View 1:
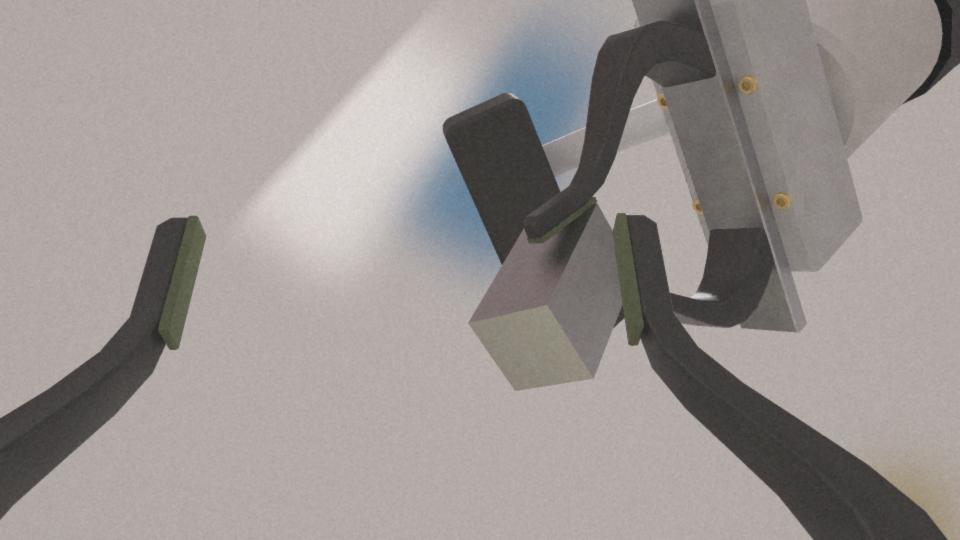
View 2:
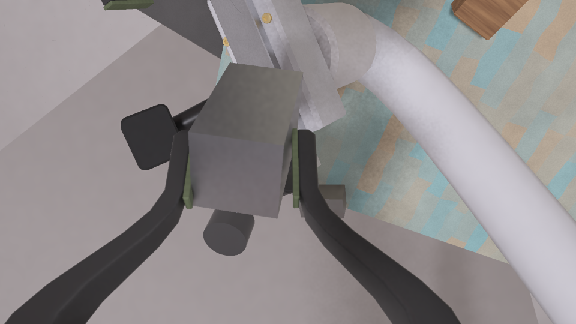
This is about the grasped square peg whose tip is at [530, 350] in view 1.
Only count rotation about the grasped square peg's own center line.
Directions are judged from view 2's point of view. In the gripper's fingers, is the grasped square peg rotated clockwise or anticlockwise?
Clockwise

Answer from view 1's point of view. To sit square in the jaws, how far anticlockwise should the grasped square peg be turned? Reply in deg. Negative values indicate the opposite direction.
-5

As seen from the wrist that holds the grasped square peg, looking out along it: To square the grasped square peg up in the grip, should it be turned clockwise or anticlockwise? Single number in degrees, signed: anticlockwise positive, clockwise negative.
5

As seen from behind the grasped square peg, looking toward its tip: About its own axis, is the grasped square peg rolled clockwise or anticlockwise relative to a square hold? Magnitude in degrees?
Clockwise, 5°
